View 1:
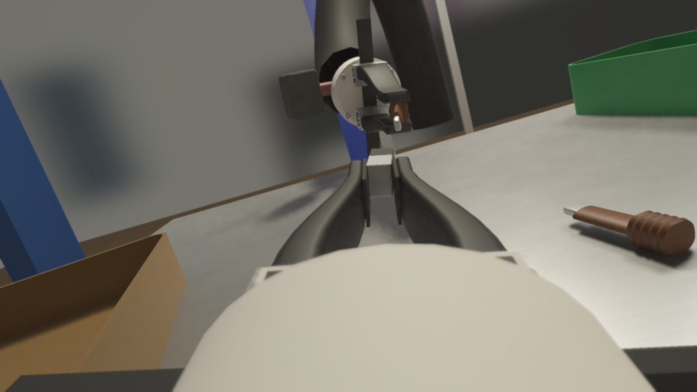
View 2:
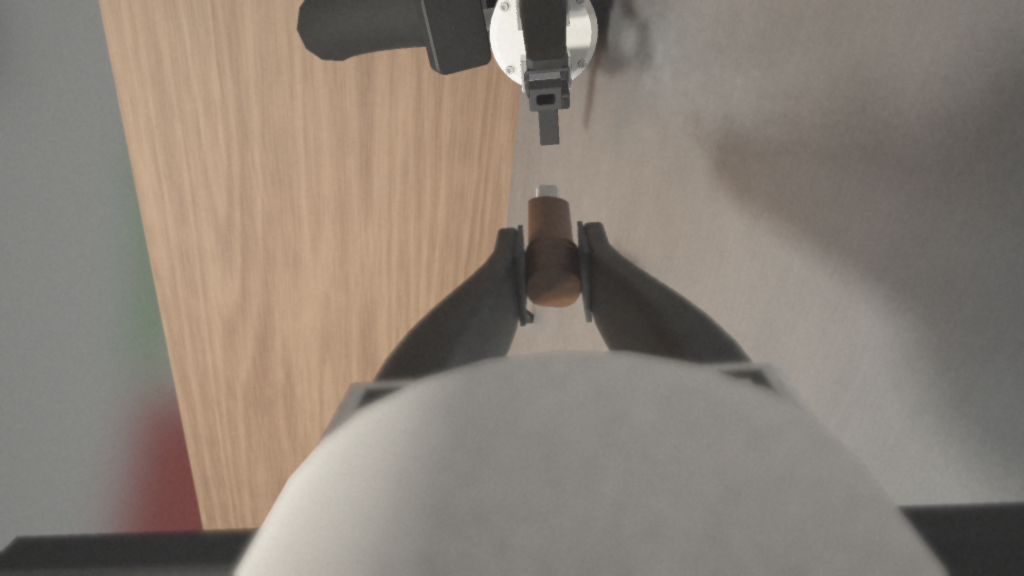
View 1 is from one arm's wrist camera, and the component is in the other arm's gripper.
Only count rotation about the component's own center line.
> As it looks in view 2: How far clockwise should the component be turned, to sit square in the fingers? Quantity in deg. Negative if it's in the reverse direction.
-9
